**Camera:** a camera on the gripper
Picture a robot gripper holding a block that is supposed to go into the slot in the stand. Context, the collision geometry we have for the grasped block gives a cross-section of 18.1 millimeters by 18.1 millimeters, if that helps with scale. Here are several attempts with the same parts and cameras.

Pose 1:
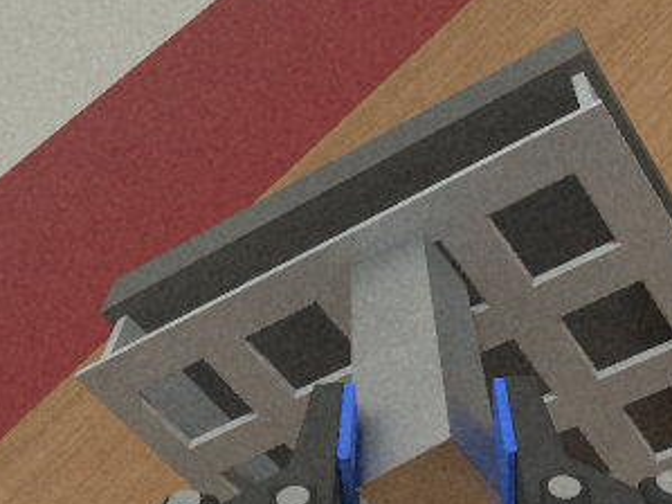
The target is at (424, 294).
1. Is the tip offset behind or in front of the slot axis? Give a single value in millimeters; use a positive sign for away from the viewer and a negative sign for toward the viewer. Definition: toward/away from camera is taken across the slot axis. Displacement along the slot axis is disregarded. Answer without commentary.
-5.7

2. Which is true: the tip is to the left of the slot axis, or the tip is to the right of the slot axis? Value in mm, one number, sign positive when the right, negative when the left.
-3.3

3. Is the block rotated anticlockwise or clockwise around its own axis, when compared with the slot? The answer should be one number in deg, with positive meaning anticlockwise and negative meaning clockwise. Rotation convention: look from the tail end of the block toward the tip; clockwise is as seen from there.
0.9

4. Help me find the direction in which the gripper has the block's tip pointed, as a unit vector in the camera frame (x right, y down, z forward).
[-0.06, -0.44, 0.89]

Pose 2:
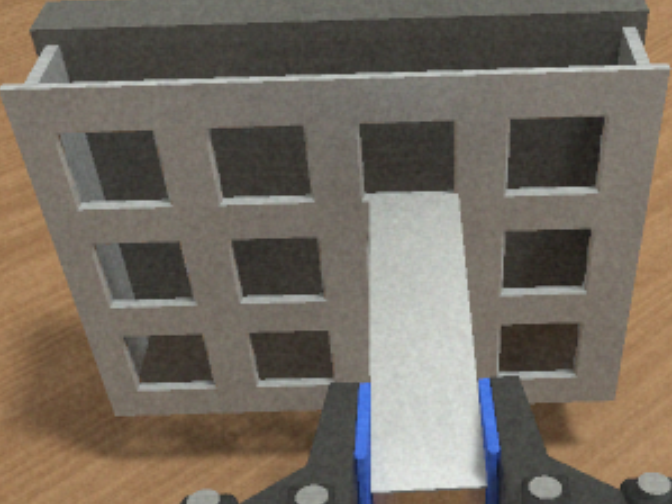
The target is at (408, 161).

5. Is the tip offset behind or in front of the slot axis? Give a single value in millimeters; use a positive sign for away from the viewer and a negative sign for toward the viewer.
4.0

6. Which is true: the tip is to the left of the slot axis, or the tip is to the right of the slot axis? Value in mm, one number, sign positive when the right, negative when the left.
1.2

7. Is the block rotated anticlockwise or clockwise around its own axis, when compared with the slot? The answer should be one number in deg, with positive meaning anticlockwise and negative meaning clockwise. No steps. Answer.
0.3

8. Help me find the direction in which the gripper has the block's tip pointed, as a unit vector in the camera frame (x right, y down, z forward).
[-0.04, -0.70, 0.71]

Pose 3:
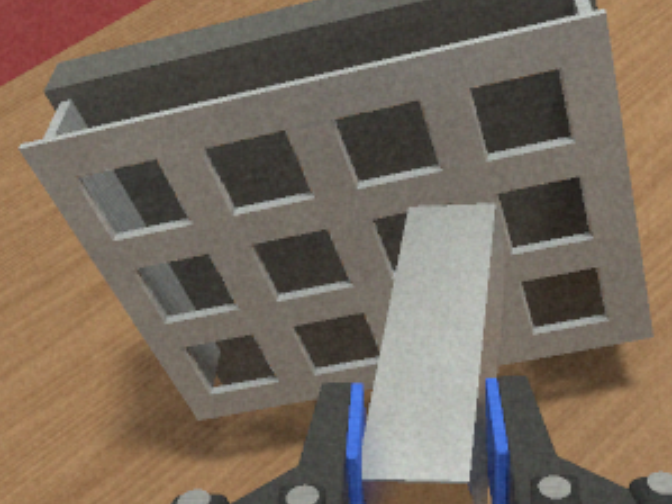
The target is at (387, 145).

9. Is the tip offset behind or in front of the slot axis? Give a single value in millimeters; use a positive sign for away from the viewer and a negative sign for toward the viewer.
1.0

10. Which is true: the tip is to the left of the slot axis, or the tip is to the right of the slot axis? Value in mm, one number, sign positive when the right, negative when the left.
14.8

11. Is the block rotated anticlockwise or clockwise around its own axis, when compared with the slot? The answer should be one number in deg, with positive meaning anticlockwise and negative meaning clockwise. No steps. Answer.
-4.4

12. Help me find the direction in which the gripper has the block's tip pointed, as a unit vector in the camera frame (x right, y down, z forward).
[0.13, -0.65, 0.75]

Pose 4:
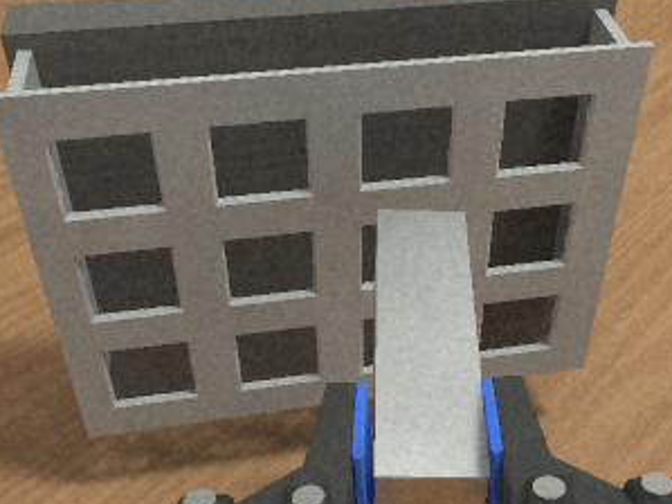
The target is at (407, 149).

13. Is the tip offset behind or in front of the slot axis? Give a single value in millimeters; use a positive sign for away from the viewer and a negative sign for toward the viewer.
8.8

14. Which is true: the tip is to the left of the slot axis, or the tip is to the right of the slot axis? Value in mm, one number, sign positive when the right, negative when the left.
-3.4

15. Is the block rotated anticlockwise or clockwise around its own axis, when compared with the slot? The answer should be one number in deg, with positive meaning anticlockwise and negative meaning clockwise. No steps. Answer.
-1.5

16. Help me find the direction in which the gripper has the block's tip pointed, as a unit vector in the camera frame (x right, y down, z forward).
[-0.02, -0.62, 0.79]

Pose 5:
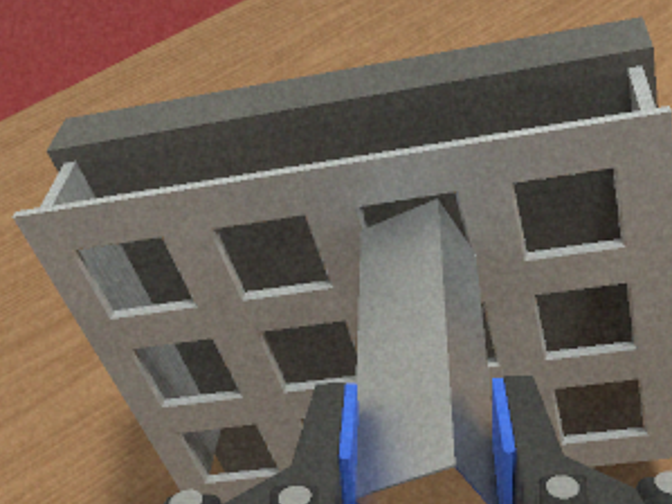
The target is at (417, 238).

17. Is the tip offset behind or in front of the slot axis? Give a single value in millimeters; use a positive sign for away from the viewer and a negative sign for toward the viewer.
0.2

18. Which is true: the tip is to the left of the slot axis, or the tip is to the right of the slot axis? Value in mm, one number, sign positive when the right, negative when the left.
0.4

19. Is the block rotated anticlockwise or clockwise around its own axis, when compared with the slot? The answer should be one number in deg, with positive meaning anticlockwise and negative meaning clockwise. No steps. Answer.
15.5

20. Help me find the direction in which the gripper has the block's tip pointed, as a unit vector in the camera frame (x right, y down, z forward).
[-0.02, -0.62, 0.79]
